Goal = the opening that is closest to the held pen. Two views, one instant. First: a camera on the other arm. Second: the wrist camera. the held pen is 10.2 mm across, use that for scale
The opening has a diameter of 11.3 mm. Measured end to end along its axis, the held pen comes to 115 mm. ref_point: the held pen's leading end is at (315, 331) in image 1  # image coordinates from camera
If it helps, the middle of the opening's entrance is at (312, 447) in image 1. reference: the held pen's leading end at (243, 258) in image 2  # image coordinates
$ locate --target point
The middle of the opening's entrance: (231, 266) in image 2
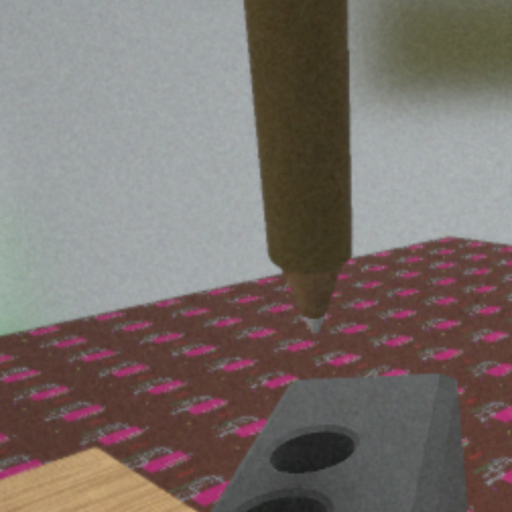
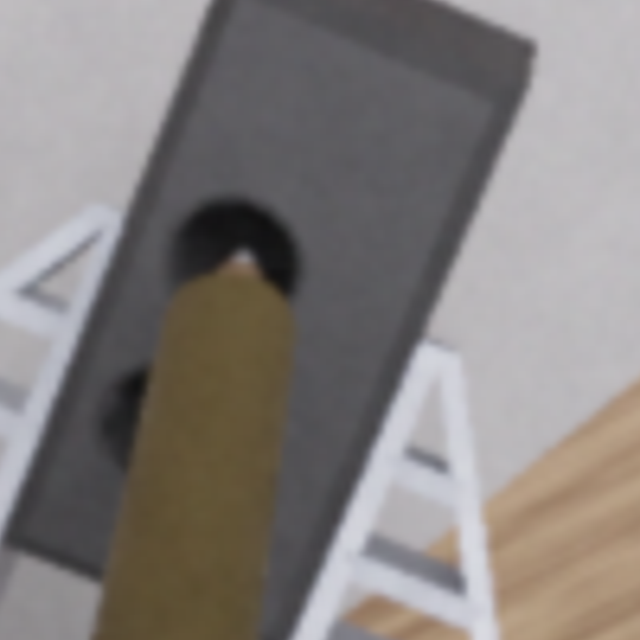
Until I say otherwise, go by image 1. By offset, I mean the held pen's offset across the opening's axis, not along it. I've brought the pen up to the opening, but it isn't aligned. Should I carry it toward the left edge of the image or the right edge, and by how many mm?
The left edge, 3 mm
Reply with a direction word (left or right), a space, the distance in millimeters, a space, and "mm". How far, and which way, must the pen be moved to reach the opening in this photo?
left 3 mm
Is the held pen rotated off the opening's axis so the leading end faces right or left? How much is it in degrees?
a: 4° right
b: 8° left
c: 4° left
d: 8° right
c
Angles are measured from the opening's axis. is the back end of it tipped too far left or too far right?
right
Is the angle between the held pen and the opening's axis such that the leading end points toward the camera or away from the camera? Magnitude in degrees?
away, 17°
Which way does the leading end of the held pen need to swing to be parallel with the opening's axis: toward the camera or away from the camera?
toward
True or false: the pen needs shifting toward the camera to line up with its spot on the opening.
True
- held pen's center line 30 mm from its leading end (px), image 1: (303, 117)
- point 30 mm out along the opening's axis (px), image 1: (277, 233)
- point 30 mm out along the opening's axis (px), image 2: (177, 328)
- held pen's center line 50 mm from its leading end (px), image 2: (179, 612)
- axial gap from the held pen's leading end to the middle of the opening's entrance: 15 mm
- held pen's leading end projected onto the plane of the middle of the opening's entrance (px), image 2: (266, 231)
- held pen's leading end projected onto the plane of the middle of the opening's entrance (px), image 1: (330, 432)
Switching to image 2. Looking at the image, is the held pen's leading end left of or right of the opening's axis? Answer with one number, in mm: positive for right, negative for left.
3
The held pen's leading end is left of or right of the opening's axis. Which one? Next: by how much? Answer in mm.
right, 3 mm
